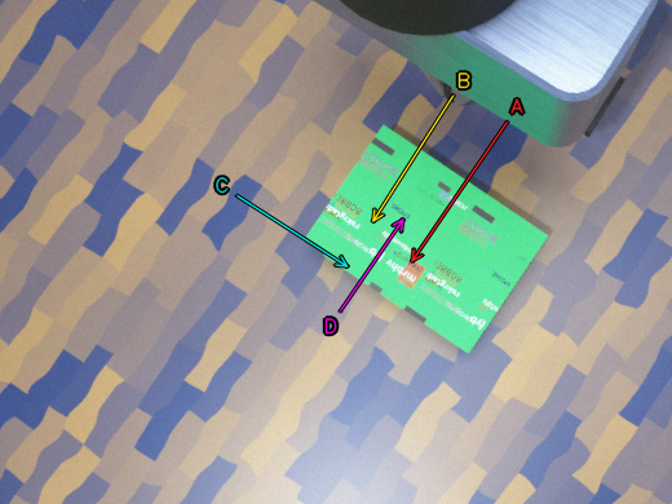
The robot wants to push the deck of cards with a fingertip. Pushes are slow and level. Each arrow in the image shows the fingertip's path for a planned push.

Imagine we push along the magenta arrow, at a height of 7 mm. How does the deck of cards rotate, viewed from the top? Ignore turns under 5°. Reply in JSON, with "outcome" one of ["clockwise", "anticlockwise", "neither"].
{"outcome": "clockwise"}
